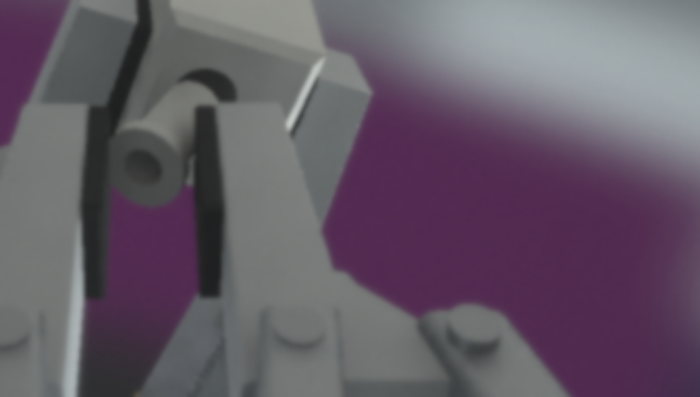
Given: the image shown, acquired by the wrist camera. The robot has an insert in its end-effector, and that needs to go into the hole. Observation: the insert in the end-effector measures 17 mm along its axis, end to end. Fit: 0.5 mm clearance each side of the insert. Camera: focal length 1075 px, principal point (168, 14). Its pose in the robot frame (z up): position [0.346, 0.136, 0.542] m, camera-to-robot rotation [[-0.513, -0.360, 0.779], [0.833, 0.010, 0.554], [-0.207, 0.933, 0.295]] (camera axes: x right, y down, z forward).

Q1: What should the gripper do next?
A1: Tilt the insert's tail end 22 deg right and 8 deg away from the camera, pivoting on its tip. Shift the insert 1.6 mm right and 0.6 mm toward the camera. Then push it straight in.
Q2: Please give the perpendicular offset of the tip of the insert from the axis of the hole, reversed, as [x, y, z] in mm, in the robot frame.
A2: [-0.8, 1.2, -1.0]
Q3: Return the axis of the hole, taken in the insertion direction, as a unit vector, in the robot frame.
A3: [0.86, 0.47, -0.17]
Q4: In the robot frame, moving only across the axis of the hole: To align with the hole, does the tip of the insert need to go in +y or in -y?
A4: +y
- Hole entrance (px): (204, 96)
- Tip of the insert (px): (192, 108)
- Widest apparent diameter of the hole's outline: 66 px
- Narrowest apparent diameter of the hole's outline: 55 px
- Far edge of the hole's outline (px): (206, 124)
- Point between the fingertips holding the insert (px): (152, 148)
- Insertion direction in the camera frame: [-0.01, -0.47, 0.88]
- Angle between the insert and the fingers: 23 deg
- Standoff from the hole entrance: 1.6 mm
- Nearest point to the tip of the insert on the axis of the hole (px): (205, 103)
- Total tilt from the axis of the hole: 23 deg
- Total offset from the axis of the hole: 1.7 mm
